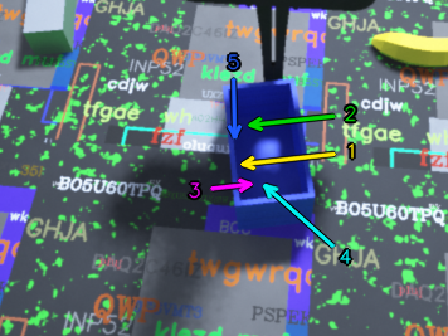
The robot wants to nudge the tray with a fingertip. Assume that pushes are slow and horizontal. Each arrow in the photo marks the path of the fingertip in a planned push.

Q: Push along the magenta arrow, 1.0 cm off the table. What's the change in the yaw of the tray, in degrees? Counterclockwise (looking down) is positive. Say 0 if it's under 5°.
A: 16

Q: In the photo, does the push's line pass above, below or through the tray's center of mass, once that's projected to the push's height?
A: Below it

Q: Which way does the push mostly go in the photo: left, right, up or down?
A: right

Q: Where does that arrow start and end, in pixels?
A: From [212, 188] to [250, 184]
